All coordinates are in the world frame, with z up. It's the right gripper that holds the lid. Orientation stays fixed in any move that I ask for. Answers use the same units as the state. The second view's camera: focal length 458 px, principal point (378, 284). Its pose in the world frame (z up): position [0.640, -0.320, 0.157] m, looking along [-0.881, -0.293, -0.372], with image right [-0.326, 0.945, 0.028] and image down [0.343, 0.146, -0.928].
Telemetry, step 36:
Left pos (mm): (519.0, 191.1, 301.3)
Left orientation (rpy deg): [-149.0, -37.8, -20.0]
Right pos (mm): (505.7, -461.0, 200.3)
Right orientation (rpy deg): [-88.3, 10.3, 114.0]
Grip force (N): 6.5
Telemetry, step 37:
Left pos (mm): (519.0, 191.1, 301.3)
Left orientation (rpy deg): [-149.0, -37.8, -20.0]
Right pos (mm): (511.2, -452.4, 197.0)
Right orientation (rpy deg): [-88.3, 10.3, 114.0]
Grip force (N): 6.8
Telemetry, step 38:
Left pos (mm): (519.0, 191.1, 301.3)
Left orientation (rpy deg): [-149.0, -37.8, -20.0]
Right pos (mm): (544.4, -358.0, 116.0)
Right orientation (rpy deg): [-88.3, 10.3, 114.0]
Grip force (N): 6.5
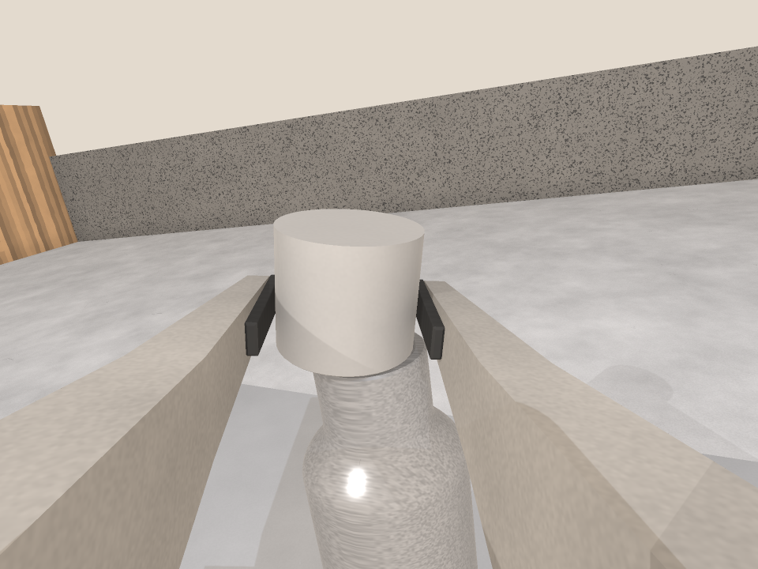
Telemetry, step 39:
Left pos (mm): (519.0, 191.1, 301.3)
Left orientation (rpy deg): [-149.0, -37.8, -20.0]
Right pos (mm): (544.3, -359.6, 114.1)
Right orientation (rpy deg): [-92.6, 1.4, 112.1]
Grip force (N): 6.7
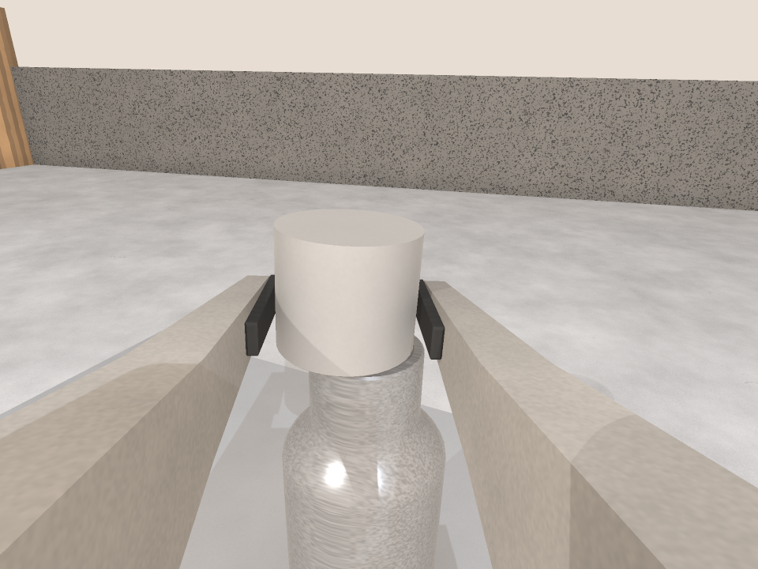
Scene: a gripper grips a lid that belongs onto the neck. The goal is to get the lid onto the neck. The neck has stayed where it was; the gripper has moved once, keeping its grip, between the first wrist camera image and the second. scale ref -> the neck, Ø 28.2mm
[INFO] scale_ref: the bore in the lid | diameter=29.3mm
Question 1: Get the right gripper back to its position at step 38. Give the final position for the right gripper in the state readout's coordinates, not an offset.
(544.4, -358.0, 116.0)

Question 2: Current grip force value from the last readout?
6.7 N

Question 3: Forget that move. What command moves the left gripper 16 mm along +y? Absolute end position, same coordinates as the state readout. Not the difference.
(519.0, 207.1, 301.3)
